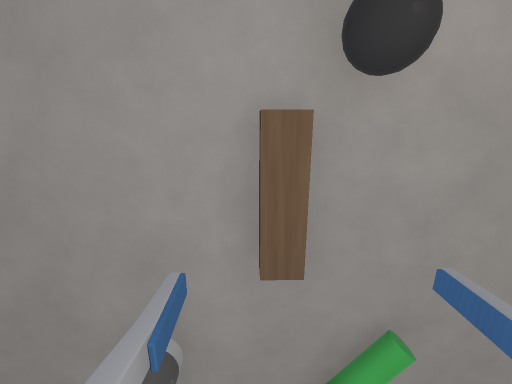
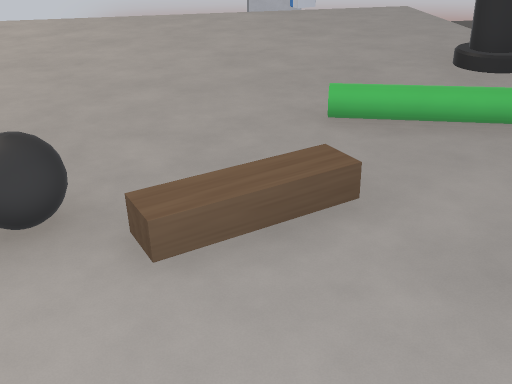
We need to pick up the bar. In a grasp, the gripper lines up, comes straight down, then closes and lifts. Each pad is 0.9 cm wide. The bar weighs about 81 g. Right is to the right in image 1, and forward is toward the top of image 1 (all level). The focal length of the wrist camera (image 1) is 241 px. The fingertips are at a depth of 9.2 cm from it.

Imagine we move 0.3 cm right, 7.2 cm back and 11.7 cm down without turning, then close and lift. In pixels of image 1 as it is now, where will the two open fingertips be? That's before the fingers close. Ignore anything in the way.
(227, 271) and (329, 269)

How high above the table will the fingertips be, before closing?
1.0 cm

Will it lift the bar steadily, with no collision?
Yes
